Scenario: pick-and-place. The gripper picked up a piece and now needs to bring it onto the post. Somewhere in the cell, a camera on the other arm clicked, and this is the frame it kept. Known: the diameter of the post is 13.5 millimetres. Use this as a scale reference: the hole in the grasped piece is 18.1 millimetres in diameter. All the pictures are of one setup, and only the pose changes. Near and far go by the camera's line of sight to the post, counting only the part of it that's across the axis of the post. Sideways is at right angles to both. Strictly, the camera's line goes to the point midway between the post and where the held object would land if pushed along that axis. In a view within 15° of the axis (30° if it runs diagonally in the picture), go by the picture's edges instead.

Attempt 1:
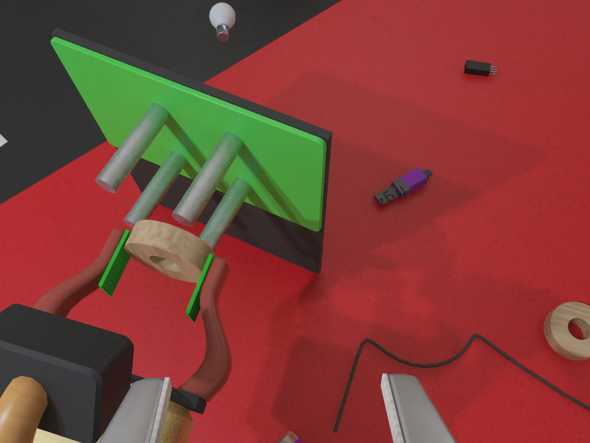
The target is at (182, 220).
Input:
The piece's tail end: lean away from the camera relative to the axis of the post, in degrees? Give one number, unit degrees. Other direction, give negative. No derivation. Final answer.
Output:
-4
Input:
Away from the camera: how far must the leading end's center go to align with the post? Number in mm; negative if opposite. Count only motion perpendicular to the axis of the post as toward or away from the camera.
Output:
6.4
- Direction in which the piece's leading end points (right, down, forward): [0.30, -0.86, 0.41]
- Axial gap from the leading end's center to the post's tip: 14.0 mm

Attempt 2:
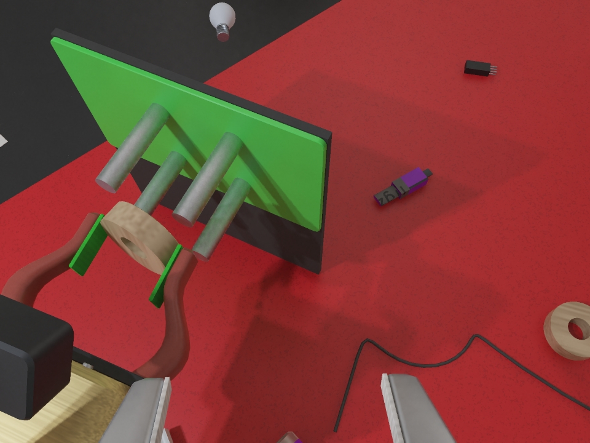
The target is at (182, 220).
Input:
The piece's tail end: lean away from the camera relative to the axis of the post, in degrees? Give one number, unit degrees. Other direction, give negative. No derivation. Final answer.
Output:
-1
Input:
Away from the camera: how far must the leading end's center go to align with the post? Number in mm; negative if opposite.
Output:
-5.8
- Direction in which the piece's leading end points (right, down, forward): [0.54, -0.73, 0.42]
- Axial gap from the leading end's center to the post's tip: 12.7 mm

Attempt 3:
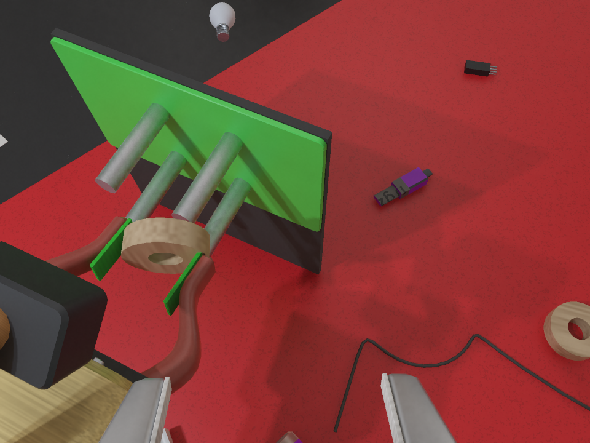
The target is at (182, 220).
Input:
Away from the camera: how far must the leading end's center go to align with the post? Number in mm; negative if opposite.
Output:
4.3
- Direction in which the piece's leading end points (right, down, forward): [-0.02, -0.91, 0.42]
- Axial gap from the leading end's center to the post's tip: 12.9 mm

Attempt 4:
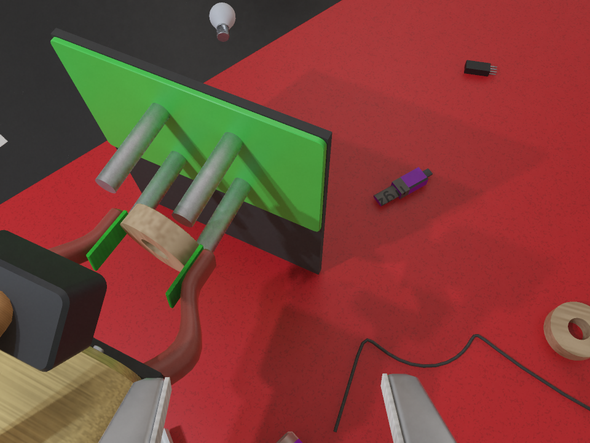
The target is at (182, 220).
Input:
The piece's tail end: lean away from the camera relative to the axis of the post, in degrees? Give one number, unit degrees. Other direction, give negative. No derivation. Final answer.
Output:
5
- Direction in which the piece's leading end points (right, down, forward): [0.54, -0.78, 0.33]
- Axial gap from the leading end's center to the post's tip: 8.2 mm

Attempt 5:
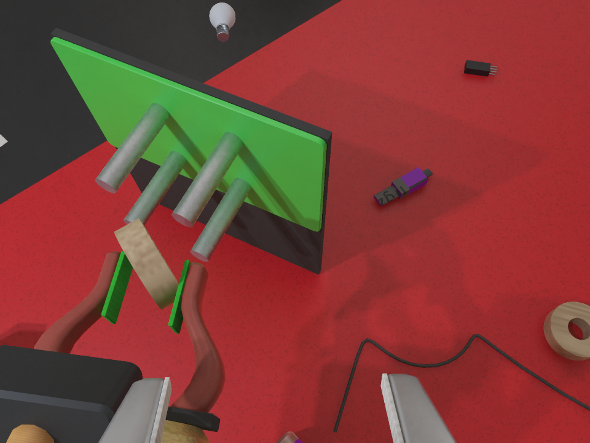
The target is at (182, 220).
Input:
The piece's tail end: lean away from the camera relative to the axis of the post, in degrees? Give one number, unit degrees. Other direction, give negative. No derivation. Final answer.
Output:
13
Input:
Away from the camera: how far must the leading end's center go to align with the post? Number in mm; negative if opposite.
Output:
19.2
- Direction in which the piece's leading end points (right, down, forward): [0.83, -0.50, 0.23]
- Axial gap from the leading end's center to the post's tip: 27.7 mm

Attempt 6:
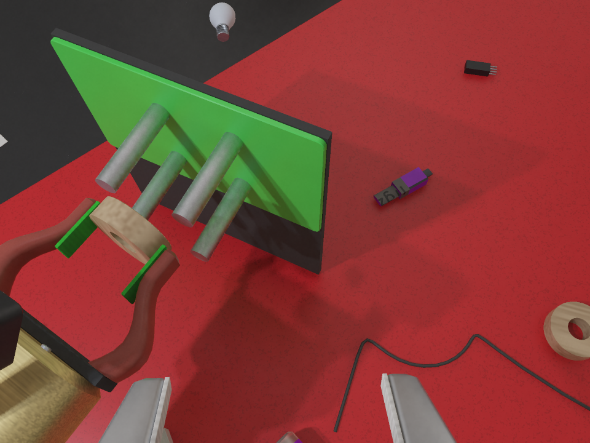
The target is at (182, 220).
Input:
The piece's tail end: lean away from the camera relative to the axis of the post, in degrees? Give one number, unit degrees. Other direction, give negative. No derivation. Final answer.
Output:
4
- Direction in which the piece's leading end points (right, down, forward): [0.56, -0.75, 0.35]
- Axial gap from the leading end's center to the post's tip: 12.2 mm
